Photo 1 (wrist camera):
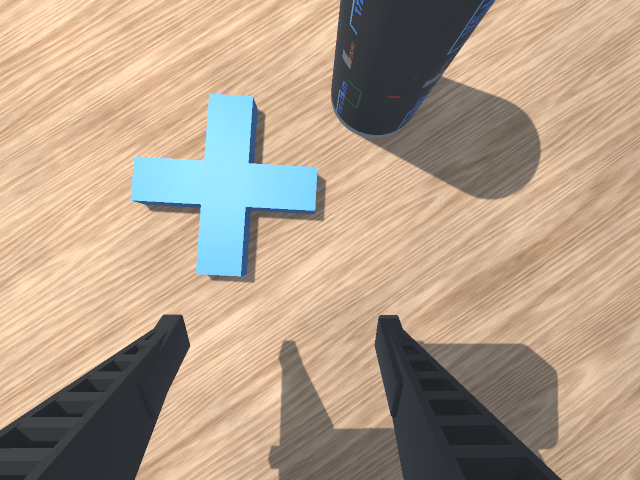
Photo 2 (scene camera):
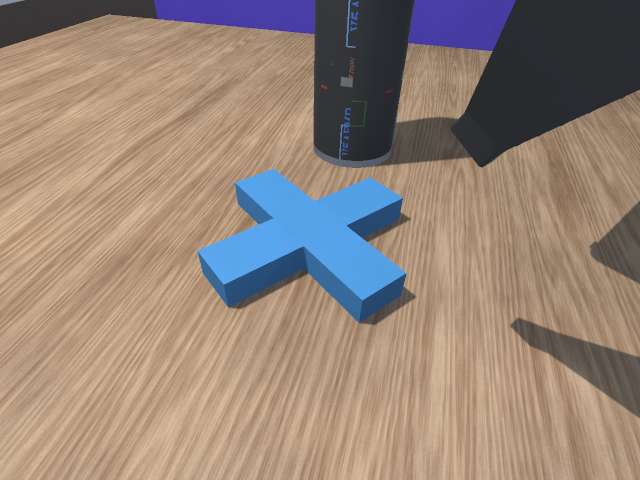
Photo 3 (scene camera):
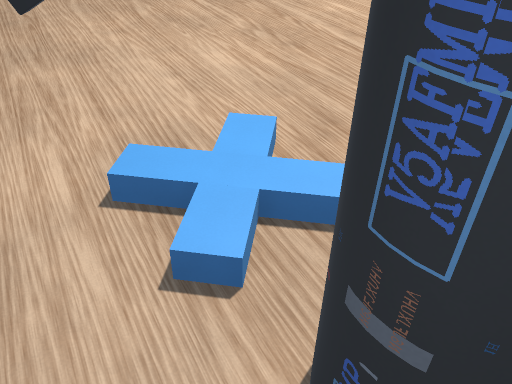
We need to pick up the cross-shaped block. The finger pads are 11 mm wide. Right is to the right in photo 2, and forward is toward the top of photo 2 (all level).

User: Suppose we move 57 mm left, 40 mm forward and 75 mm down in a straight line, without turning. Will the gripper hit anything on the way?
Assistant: Yes.
